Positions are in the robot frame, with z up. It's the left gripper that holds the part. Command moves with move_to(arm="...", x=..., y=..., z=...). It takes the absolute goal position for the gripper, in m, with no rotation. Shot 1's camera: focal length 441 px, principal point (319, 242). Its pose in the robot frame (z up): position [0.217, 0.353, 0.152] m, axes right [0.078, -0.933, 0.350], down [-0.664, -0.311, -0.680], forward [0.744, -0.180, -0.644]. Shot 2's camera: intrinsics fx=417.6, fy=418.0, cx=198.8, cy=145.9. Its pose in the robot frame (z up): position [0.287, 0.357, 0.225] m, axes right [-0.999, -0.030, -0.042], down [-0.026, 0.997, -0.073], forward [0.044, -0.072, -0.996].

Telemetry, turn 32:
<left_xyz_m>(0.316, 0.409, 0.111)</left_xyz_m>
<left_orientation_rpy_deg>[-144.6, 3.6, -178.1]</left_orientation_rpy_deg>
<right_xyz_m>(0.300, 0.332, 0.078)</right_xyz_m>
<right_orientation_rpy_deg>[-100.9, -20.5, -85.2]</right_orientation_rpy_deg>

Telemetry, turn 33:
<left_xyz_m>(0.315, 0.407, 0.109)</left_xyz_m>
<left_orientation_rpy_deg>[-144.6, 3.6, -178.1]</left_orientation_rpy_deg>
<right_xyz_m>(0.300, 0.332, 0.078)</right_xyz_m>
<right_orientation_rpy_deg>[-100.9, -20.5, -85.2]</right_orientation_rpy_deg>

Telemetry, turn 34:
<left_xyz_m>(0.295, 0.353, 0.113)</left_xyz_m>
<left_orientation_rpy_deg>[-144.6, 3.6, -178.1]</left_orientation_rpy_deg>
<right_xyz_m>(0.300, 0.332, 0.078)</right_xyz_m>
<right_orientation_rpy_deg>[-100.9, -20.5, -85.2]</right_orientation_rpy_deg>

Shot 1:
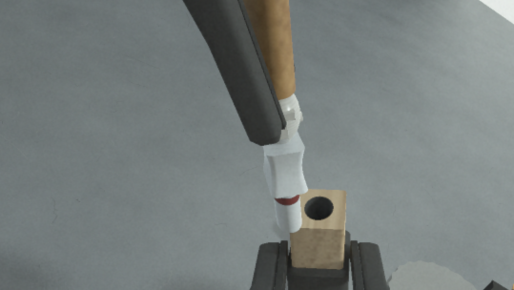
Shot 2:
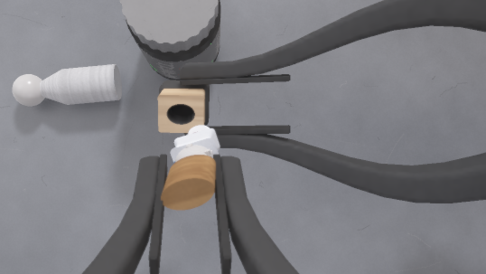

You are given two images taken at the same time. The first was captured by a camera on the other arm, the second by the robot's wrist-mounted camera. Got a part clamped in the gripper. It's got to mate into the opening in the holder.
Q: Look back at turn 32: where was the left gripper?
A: (0.316, 0.409, 0.111)
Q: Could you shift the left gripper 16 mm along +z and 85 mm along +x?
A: move_to(arm="left", x=0.380, y=0.353, z=0.129)
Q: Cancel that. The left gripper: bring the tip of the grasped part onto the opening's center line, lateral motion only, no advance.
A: move_to(arm="left", x=0.301, y=0.347, z=0.115)
